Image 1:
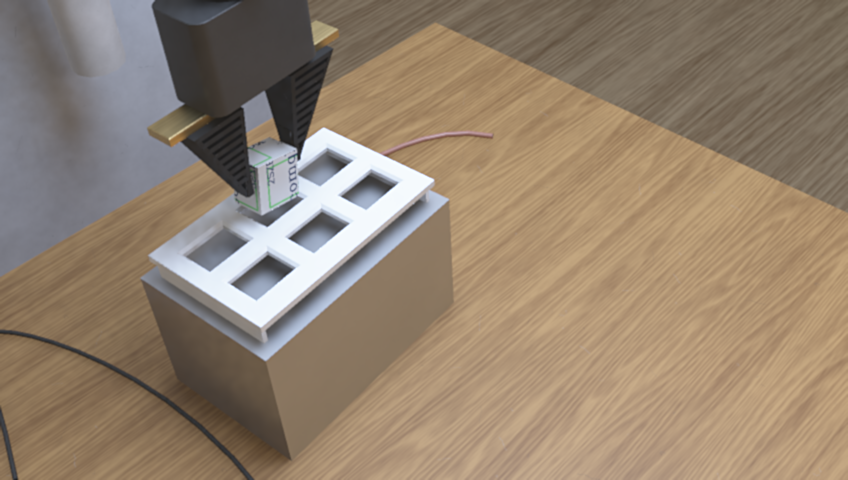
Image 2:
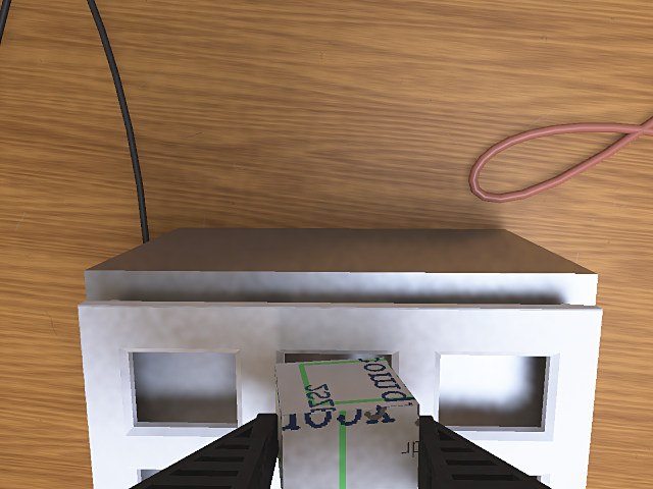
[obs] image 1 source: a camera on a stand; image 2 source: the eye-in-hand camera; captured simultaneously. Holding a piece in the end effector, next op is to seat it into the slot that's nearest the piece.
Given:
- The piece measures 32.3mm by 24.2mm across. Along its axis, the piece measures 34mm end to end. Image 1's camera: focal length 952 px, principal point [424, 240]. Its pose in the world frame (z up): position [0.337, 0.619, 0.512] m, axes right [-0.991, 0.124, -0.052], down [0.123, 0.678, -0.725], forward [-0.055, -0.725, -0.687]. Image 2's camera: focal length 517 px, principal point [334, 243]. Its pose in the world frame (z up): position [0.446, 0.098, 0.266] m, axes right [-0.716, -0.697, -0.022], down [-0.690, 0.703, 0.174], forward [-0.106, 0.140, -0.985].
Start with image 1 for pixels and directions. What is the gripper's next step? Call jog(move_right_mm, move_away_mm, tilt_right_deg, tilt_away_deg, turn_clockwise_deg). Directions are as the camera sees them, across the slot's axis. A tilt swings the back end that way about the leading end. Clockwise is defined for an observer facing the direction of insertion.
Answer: jog(2.1, 0.5, -7, -9, 0)
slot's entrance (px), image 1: [271, 203]
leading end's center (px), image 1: [267, 198]
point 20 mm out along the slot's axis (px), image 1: [266, 178]
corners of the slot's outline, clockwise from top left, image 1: [239, 209], [276, 182], [303, 196], [266, 225]
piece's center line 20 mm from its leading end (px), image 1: [265, 171]
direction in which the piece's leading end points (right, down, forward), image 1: [-0.02, 0.84, 0.55]
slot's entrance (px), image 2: [337, 395]
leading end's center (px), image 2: [330, 399]
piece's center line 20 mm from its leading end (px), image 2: [342, 431]
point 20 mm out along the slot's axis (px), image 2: [336, 429]
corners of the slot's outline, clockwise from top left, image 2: [282, 355], [392, 357], [390, 433], [283, 432]
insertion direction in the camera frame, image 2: [0.02, -0.17, 0.98]
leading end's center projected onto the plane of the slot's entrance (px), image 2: [330, 392]
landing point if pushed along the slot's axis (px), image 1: [268, 204]
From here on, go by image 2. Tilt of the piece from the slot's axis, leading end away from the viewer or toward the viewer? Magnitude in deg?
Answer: 4° away
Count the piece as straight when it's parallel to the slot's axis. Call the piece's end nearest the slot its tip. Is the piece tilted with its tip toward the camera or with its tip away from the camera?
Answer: It's tilted 4° with its tip away from the camera.
